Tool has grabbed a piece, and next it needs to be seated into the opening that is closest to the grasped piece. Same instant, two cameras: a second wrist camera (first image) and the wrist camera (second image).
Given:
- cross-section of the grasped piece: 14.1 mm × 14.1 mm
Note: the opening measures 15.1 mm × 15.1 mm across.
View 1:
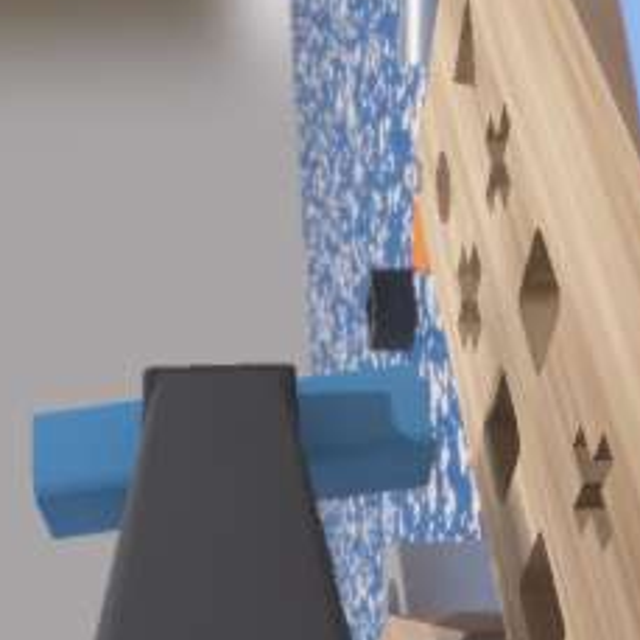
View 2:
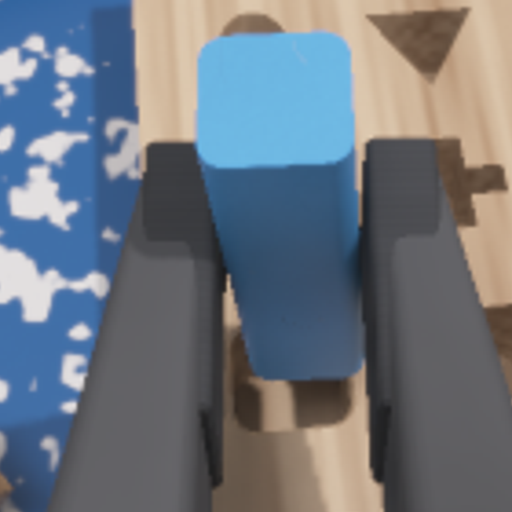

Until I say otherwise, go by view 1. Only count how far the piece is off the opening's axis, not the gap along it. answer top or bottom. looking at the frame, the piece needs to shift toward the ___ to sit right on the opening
bottom

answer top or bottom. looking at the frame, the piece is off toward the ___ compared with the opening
top

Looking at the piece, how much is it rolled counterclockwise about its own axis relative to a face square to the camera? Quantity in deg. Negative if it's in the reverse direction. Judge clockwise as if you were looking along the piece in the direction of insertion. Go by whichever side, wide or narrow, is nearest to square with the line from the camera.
33

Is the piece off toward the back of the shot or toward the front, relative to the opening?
Toward the front

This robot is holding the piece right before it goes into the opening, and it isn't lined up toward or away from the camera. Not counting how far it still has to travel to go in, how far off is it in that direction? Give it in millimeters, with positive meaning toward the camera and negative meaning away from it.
+1.5 mm

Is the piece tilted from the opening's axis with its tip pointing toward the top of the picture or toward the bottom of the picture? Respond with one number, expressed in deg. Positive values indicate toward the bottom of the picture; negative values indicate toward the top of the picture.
-6

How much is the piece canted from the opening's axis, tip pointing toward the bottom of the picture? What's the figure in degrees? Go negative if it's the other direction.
-6

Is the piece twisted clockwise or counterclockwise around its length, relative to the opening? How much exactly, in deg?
5° clockwise

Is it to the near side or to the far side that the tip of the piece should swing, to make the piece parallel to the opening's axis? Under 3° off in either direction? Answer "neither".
neither

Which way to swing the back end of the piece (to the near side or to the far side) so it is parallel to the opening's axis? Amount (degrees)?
0°

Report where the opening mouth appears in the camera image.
(500, 435)

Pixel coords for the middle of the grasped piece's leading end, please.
(421, 424)

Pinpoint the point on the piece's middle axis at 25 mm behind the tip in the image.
(244, 449)

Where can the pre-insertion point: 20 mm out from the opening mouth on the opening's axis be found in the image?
(360, 440)

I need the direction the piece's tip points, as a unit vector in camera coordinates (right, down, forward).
[0.99, -0.14, 0.04]

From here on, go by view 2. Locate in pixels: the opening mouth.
(289, 373)

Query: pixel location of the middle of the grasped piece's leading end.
(306, 326)

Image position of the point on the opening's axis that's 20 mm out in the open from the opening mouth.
(287, 298)

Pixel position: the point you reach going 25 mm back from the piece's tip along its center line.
(294, 236)

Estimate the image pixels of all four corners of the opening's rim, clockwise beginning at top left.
(227, 328), (339, 317), (353, 420), (236, 433)

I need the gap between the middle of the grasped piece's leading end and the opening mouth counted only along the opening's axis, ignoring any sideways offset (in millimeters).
11.5

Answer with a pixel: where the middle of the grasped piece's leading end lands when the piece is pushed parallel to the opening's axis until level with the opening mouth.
(306, 367)

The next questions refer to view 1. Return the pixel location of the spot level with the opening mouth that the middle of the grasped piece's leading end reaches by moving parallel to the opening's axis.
(502, 421)

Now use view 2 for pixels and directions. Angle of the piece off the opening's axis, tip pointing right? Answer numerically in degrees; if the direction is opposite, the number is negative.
3
